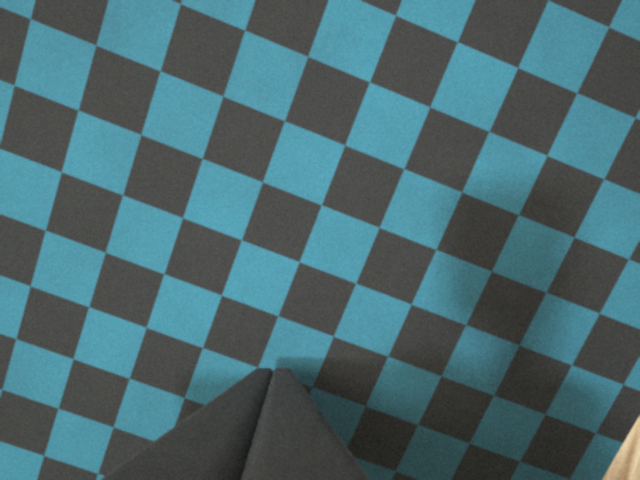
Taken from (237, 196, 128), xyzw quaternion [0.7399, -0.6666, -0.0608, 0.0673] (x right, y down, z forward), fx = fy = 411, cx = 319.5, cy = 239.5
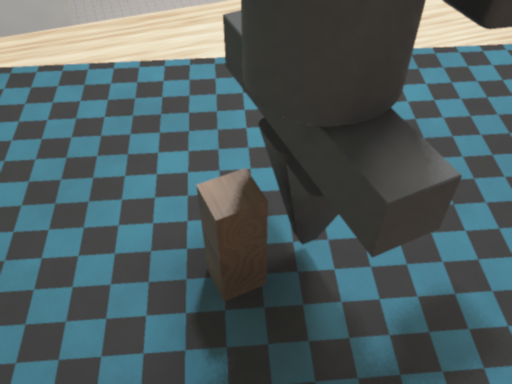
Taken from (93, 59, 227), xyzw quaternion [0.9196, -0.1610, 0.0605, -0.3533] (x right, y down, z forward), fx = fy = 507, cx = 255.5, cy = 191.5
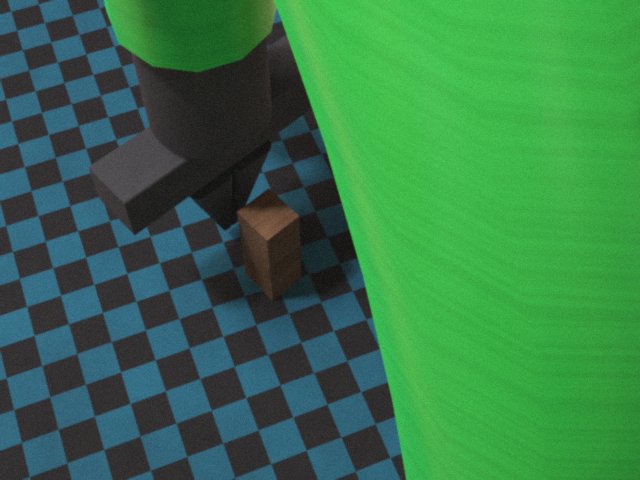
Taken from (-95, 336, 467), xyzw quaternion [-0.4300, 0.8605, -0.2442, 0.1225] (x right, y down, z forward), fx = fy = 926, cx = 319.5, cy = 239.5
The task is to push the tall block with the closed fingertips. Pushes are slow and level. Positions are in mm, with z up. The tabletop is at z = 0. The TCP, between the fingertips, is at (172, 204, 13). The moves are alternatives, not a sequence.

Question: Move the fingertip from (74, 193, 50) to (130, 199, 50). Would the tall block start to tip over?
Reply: Yes

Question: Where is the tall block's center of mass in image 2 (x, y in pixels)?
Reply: (234, 238)

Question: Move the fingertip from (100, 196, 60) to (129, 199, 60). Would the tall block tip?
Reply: Yes.

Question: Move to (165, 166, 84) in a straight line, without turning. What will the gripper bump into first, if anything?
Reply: Nothing
